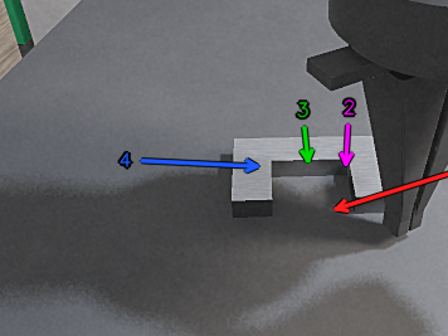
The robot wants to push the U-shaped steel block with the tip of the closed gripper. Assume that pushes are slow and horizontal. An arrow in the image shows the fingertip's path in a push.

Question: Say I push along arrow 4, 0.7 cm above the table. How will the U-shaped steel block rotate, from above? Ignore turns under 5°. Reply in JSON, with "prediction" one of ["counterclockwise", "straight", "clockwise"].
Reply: {"prediction": "straight"}
